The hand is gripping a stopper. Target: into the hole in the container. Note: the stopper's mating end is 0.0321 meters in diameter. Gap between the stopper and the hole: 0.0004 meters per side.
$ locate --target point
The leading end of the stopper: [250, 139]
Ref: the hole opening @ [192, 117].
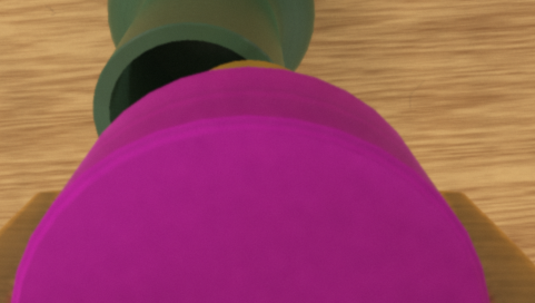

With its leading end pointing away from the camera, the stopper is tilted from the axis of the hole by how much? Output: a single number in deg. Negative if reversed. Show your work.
If it were straight, the stopper would be seen about 32° from end-on
It's seen about 24° from end-on
Its back end leans 32 - 24 = 8° closer to the camera, so its leading end points farther from the camera
Answer: 8
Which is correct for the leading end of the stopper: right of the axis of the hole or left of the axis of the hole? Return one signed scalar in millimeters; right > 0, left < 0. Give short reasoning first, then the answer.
Leading end at [250, 139], hole at [192, 117]
Gap along the axis ≈ 9.9 mm
Pushed straight in, it lands at [249, 113]
Its miss has a component of 56.8 px right
Scale that way ≈ 5.04 px/mm
Offset = 56.8 / 5.04 = 11.3 mm
Answer: 11.3
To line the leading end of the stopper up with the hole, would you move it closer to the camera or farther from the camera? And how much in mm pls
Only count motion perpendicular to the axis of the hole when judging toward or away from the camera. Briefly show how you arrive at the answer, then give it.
Leading end at [250, 139], hole at [192, 117]
Gap along the axis ≈ 9.9 mm
Pushed straight in, it lands at [249, 113]
Its miss has a component of 8.8 px closer to the camera
Scale that way ≈ 4.46 px/mm
Offset = 8.8 / 4.46 = 2.0 mm
Answer: 2.0 mm farther
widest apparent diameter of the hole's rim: 166 px
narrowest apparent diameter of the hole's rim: 145 px
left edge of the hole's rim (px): [109, 110]
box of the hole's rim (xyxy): [109, 40, 274, 185]
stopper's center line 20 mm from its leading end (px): [250, 198]
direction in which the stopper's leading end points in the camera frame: [0.00, -0.22, 0.98]
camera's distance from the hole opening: 10.4 cm
